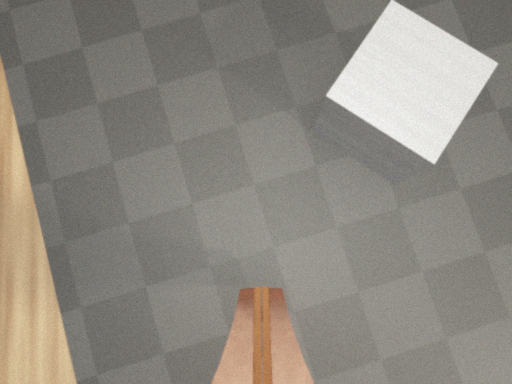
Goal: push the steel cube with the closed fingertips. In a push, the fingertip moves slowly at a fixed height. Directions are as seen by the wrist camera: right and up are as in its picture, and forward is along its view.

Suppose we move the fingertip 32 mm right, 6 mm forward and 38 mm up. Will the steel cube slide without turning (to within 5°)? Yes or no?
No
